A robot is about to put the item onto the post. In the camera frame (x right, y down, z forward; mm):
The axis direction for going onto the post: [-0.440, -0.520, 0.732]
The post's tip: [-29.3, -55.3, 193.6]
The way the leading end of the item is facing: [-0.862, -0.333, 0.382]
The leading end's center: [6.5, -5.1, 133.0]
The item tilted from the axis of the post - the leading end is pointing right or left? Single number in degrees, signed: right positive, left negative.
-33.5
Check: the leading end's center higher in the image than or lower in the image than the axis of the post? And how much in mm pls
Lower, 5.9 mm
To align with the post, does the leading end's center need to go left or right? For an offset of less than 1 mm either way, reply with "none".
Right
